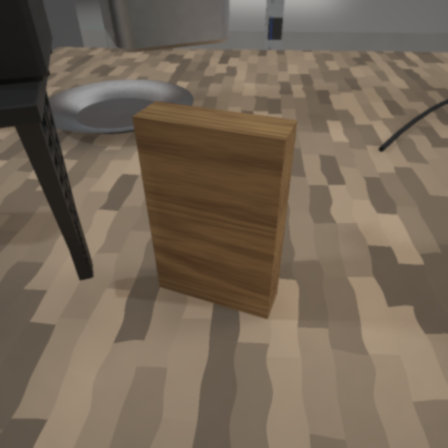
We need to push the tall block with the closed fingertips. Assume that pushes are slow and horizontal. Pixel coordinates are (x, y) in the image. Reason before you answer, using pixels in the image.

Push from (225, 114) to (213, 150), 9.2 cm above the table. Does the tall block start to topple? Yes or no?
Center of mass: (216, 218)
The push is 9.2 cm up, and the edge of the base is 1.2 cm past the center of mass.
Tipping takes table friction over about 0.1, and most tables have more.
Answer: Yes
